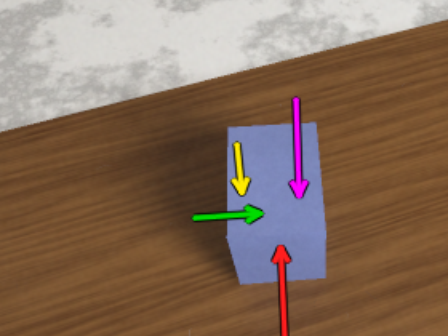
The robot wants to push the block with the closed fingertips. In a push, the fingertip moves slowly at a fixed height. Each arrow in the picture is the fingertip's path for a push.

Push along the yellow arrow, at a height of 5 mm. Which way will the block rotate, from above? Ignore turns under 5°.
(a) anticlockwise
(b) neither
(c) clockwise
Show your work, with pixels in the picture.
The push goes from (237, 144) to (242, 192).
In the picture, it goes mostly down.
The center of mass is at (277, 204). Projected to the push's height, it's at (280, 223).
The push's line passes left of the center of mass.
Pushing down, left of the center of mass, turns it counterclockwise.
Answer: a
